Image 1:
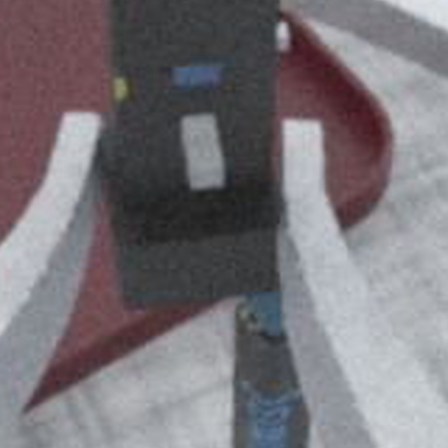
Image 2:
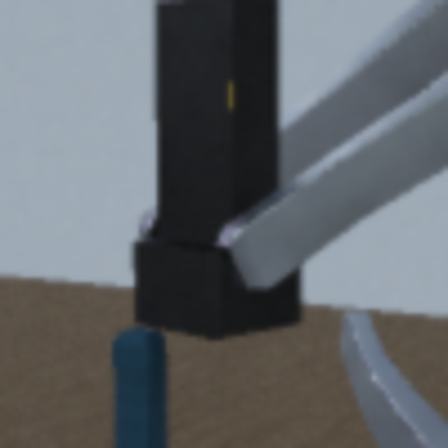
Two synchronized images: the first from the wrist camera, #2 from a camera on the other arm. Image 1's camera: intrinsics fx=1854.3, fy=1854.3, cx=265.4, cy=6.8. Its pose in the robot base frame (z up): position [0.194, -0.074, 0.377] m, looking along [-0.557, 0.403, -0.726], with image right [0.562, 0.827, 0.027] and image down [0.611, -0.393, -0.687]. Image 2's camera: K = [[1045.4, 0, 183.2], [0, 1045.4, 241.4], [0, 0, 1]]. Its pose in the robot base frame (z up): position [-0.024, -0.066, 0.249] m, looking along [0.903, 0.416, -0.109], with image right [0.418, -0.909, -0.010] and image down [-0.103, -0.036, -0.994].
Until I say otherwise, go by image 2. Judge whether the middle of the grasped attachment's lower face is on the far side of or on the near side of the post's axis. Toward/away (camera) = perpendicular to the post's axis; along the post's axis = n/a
Near side
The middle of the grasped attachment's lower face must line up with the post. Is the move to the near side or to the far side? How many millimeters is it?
4.9 mm to the far side
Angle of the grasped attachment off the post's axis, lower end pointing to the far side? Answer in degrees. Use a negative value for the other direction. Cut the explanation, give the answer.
0
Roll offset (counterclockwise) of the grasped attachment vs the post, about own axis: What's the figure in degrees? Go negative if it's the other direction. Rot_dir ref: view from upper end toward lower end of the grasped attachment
-24
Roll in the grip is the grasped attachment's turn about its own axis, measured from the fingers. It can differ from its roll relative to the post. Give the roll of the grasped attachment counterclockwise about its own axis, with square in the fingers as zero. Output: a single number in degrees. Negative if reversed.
11
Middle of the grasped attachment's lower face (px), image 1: (191, 238)
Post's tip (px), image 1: (283, 199)
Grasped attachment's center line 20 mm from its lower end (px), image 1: (190, 110)
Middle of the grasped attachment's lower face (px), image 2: (218, 323)
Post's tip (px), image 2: (139, 330)
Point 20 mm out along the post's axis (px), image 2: (137, 181)
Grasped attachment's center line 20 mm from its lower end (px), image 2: (217, 169)
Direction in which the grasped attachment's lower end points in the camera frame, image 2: [0.01, 0.99, 0.11]
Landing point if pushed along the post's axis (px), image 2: (218, 336)
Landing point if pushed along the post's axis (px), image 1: (191, 248)
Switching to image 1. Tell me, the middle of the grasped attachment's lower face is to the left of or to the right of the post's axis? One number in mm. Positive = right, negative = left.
-9.5
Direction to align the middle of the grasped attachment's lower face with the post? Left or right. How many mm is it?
9.5 mm right
